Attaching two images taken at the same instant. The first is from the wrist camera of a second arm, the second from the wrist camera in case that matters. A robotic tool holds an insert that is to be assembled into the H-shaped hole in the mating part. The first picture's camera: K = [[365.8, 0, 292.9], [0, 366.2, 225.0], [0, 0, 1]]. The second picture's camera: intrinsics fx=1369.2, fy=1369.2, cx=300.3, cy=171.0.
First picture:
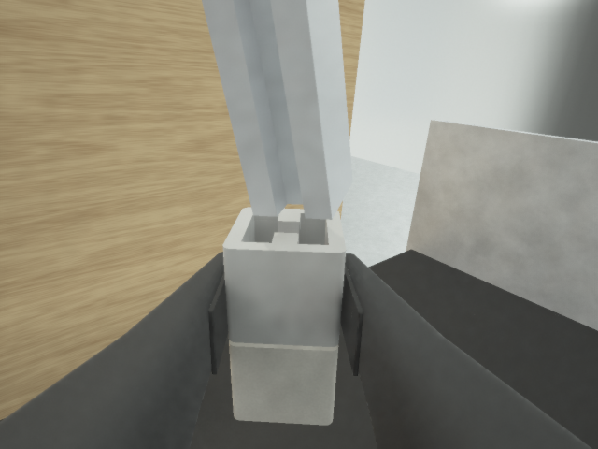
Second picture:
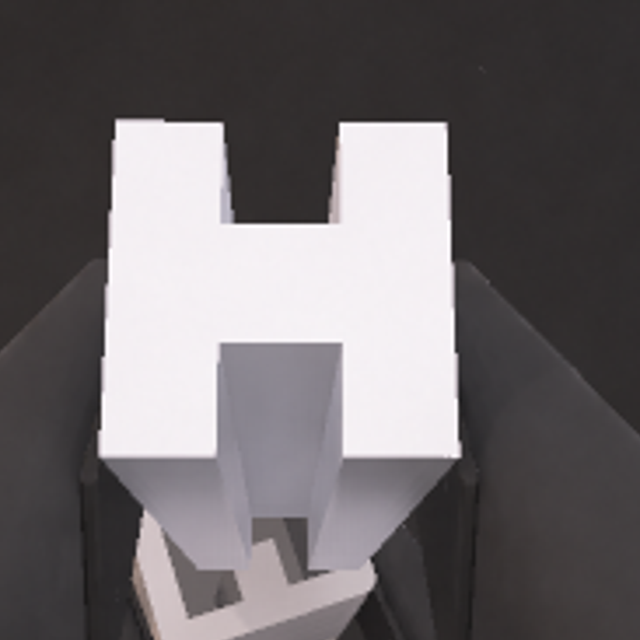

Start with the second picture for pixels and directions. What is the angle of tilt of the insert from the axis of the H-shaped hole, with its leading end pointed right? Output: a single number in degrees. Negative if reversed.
+3

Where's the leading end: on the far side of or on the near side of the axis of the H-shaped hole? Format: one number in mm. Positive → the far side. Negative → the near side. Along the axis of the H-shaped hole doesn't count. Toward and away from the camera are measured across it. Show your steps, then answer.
The second picture: leading end at [279, 488], H-shaped hole at [240, 516]
The first picture: leading end at [305, 197], H-shaped hole at [287, 226]
Let g be the gap along the axis, d the offset away from the second picture's camera, and s the offset to the right in the second picture
s ≈ 4.1 mm
In the second picture it looks 5.3 mm out along the axis: 0.29 g + 0.96 d - 0.03 s = 5.3
In the first picture it looks 8.3 mm out along the axis: 0.92 g + 0.29 d - 0.25 s = 8.3
Solving: g = 9.2 mm, d = 2.9 mm
So: +2.9

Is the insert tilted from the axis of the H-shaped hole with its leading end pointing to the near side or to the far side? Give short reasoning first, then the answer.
If it were straight, the insert would be seen about 19° from end-on
It's seen about 7° from end-on
Its rear end leans 19 - 7 = 12° to the near side, so its leading end points to the far side
So: far side

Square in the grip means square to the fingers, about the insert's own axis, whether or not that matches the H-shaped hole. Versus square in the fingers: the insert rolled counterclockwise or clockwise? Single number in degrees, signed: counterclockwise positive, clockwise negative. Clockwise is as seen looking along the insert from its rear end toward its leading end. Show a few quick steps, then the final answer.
Across its leading end, its midline runs from [200, 488] to [358, 488]
Square in the fingers, that would run from [200, 488] to [358, 488]
So it's rolled about 0°
So: 0

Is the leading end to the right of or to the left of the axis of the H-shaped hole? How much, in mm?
right, 4.1 mm

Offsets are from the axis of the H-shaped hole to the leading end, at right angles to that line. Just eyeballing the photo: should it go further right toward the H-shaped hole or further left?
It should go further left.

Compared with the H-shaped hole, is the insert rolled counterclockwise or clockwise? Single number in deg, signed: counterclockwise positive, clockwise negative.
-19

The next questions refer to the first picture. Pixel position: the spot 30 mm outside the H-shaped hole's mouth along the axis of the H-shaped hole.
[288, 122]

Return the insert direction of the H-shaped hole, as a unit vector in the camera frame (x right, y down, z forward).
[-0.02, 0.93, 0.38]

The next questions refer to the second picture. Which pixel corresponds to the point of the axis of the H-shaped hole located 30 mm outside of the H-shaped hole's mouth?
[260, 449]

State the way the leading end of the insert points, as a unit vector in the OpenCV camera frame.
[-0.02, 0.34, 0.94]

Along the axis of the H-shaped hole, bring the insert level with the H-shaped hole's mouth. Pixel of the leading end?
[272, 507]

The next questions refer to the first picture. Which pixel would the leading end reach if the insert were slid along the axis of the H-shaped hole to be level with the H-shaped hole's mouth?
[304, 227]
